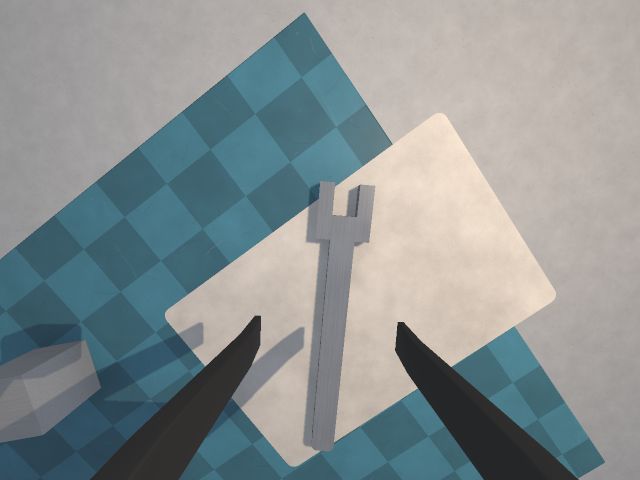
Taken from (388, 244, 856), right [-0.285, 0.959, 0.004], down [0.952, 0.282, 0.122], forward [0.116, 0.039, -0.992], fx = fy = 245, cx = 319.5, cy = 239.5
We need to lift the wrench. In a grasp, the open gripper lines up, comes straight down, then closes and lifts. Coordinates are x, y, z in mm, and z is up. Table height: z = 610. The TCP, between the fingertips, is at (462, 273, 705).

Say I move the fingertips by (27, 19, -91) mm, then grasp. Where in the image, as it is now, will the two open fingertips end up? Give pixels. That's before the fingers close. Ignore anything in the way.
(292, 316) and (377, 320)

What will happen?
It's held firmly, and lifts cleanly.
